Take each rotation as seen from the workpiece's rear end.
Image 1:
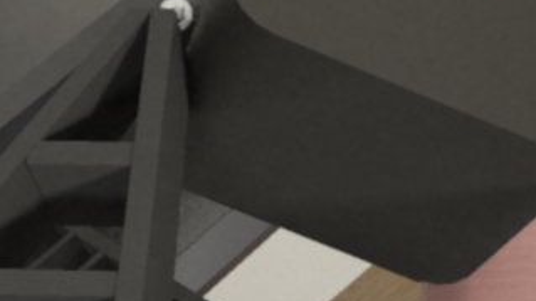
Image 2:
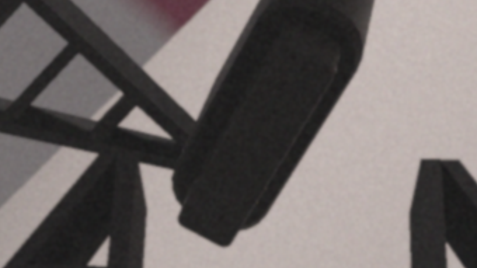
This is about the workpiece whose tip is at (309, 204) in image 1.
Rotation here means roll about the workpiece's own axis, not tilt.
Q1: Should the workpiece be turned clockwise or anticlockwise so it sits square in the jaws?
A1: Anticlockwise
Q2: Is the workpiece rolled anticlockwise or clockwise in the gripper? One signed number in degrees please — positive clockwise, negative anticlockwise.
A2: 16.2
